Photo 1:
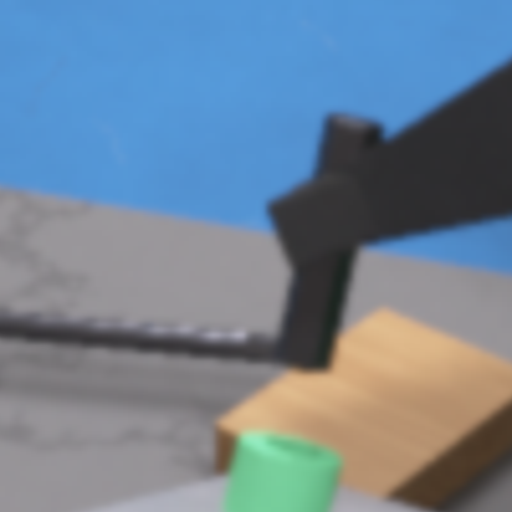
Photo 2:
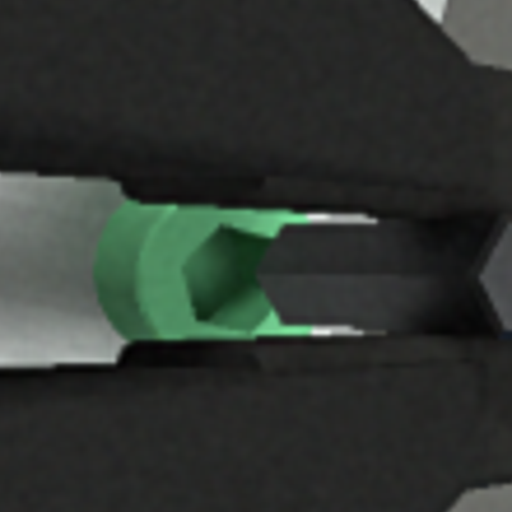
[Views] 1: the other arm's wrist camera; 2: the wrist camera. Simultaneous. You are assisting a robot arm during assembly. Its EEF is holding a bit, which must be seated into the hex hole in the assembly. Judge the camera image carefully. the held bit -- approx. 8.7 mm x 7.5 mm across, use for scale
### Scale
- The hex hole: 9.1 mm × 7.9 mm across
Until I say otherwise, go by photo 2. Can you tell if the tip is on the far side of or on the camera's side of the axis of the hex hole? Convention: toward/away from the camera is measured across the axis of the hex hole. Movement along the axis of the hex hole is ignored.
Far side
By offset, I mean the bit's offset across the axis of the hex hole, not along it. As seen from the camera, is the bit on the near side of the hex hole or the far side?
far
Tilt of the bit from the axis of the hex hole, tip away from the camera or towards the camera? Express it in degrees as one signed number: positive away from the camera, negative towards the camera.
0
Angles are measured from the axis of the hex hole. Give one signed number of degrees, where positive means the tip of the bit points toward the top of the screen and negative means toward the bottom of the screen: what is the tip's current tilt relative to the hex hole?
-4
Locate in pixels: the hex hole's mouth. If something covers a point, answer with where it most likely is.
(236, 279)
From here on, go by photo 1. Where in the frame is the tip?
(301, 367)
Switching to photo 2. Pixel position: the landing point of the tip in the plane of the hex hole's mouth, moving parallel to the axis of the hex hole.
(251, 263)
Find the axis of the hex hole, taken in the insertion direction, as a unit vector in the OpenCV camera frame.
[-0.57, -0.07, 0.82]
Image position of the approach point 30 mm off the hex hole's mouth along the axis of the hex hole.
(390, 312)
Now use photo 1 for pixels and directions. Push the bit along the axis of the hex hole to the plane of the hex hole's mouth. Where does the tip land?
(282, 445)
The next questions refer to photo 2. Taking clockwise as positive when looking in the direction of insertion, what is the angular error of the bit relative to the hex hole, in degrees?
-13°
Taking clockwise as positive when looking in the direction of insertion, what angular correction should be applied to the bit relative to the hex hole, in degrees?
13°
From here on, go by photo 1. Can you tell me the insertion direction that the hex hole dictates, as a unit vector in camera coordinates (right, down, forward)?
[-0.20, 0.93, 0.30]
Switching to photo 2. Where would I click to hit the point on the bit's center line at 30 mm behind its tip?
(492, 277)
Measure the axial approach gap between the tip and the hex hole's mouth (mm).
11.7 mm
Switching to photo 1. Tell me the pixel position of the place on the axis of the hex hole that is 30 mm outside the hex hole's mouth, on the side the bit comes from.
(342, 243)
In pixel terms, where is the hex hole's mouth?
(291, 446)
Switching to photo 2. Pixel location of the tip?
(307, 274)
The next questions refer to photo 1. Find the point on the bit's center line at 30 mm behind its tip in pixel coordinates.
(347, 159)
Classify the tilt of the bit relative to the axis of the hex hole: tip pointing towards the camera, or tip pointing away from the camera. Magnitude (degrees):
Away, 4°
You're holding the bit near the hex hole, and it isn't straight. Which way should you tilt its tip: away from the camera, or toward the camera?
toward
